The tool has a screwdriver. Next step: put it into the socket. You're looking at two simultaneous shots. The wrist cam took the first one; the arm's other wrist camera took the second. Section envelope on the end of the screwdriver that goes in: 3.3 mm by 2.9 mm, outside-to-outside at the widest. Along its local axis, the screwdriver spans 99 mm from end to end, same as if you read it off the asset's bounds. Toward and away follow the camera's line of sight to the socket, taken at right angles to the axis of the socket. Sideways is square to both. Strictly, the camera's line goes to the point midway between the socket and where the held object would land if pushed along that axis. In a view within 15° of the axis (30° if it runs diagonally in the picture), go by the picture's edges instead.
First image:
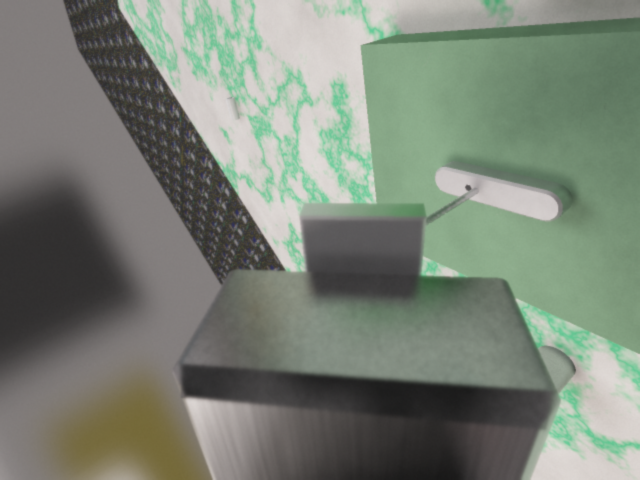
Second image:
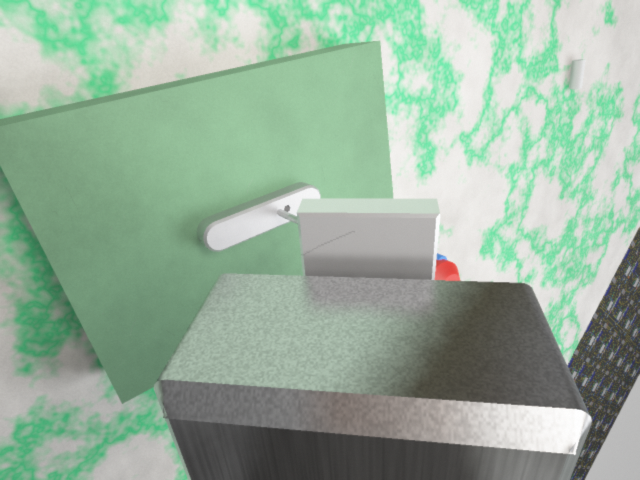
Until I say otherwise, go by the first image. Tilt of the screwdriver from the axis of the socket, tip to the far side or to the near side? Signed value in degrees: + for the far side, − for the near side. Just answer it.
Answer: -1
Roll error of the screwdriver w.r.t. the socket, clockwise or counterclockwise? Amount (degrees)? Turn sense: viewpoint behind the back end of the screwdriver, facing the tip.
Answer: Unclear from this view: somewhere between 26° clockwise and 8° counterclockwise. A closer look or another angle would help.
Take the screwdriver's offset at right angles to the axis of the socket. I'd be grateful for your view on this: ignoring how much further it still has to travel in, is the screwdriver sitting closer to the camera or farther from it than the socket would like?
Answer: closer
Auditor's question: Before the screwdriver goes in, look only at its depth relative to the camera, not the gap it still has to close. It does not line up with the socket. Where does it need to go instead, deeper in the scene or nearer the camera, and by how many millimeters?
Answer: Deeper in the scene, 3 mm
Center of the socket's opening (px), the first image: (468, 188)
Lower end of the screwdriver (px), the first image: (476, 190)
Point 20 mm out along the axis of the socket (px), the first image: (441, 204)
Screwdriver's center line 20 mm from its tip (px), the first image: (449, 207)
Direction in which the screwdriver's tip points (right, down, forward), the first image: [0.79, -0.43, 0.44]
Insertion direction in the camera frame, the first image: [0.78, -0.44, 0.45]
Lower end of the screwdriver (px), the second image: (279, 212)
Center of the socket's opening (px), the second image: (287, 208)
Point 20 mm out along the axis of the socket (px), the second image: (310, 219)
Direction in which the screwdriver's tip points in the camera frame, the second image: [-0.59, -0.28, 0.76]
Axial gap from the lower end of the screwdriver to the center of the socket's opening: 0.000 m
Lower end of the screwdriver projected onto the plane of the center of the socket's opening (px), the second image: (279, 212)
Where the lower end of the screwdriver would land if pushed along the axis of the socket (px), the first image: (476, 190)
